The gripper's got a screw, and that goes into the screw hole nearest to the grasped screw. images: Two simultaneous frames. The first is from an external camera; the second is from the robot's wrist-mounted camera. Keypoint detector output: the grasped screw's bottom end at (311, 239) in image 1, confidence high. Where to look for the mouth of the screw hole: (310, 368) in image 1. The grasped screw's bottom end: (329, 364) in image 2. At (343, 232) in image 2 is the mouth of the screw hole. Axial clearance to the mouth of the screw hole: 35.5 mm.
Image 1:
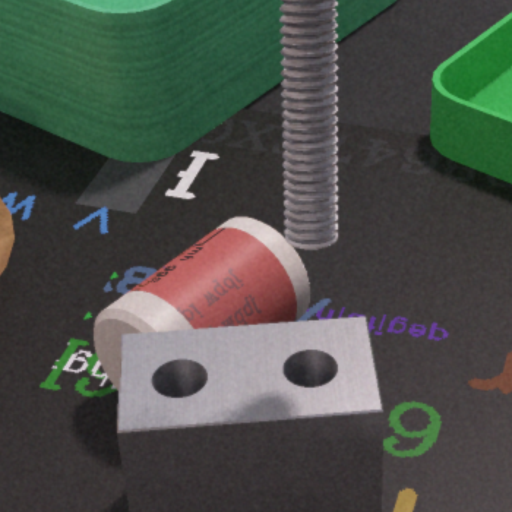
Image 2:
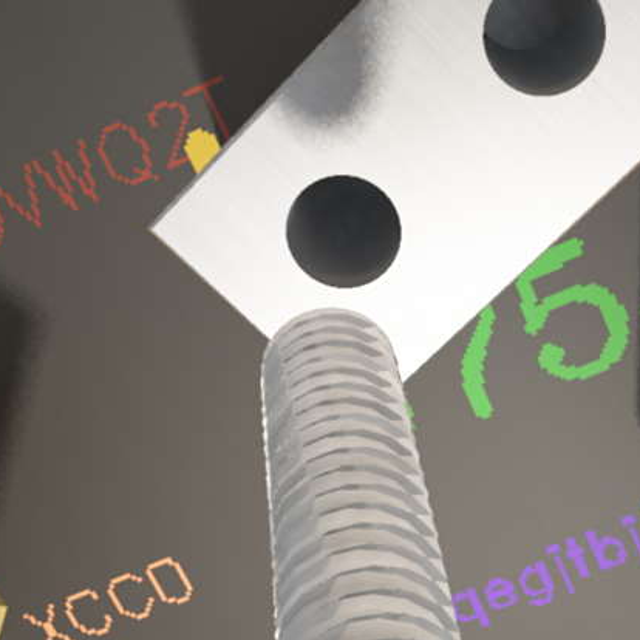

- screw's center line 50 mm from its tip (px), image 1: (308, 13)
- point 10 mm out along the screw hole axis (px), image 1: (309, 336)
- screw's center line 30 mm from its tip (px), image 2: (359, 583)
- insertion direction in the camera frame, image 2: [0.00, -0.36, 0.93]
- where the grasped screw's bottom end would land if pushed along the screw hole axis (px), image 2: (356, 260)
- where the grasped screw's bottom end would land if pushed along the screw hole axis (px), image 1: (314, 358)
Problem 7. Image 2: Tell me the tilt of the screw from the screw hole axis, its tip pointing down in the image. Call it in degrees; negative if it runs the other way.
-11
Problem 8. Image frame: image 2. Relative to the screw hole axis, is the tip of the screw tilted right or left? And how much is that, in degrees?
left, 8 degrees
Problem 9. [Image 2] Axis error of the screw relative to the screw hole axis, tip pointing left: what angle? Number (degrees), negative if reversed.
+8
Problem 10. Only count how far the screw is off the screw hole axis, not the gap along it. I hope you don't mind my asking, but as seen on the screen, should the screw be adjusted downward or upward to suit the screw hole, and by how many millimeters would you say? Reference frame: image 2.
Upward, 3 mm
